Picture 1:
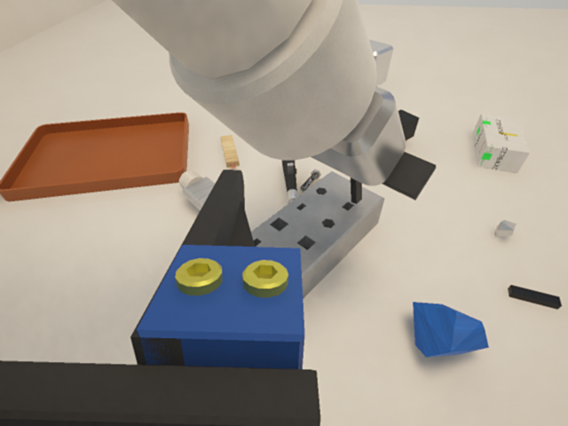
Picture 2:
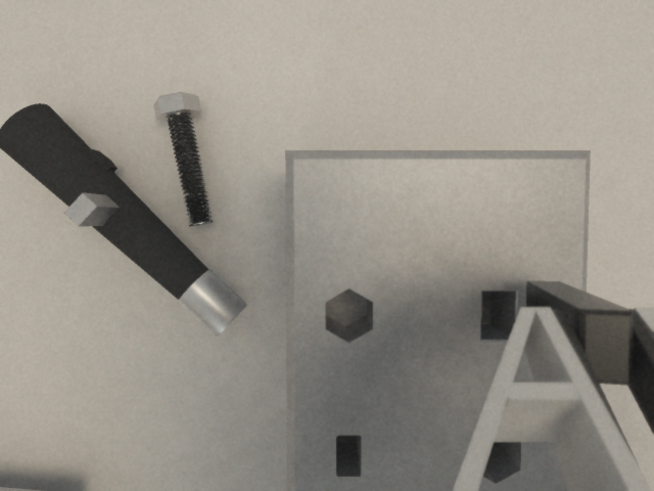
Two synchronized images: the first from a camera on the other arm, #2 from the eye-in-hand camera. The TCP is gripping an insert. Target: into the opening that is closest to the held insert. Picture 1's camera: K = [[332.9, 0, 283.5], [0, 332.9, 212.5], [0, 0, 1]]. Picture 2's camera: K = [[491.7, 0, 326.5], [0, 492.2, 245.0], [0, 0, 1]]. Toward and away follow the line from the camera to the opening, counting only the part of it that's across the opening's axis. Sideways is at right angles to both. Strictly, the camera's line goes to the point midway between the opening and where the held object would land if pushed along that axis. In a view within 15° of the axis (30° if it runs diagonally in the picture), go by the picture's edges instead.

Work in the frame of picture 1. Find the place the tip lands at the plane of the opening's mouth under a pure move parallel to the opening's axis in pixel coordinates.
x=355, y=206
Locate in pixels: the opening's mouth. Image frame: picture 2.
x=499, y=315
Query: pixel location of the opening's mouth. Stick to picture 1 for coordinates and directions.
x=348, y=205
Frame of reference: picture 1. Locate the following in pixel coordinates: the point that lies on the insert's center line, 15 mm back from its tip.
x=356, y=185
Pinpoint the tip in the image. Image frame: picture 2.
x=541, y=304
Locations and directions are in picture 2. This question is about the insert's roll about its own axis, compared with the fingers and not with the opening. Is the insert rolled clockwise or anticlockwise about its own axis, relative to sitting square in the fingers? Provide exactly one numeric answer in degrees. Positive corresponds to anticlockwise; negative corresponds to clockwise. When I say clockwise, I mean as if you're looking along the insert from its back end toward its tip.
0
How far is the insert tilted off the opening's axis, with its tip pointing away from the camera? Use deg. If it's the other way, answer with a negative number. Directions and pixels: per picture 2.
12
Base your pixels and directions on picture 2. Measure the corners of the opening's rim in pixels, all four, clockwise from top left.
x=482, y=291, x=516, y=291, x=515, y=340, x=481, y=340
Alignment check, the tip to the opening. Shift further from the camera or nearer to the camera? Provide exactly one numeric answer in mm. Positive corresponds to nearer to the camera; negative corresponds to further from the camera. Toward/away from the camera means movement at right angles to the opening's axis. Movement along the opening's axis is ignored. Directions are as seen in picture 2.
3
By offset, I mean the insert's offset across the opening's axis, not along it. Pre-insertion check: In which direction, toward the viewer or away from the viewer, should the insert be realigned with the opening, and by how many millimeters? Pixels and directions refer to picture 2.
Toward the viewer, 3 mm
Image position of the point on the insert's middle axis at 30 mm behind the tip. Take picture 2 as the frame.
x=599, y=342
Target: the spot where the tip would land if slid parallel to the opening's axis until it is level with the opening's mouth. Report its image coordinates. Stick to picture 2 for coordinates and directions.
x=527, y=298
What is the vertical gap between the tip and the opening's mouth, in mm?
6 mm
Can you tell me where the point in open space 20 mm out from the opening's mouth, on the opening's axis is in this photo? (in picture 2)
x=548, y=343
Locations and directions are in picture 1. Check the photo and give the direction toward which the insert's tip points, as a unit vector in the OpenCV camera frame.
[0.15, 0.81, 0.57]
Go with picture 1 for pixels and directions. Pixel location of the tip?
x=356, y=201
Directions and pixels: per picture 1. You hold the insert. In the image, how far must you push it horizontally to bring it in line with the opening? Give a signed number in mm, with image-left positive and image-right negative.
+6 mm
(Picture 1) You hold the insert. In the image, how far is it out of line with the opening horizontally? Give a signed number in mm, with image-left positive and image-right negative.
-6 mm
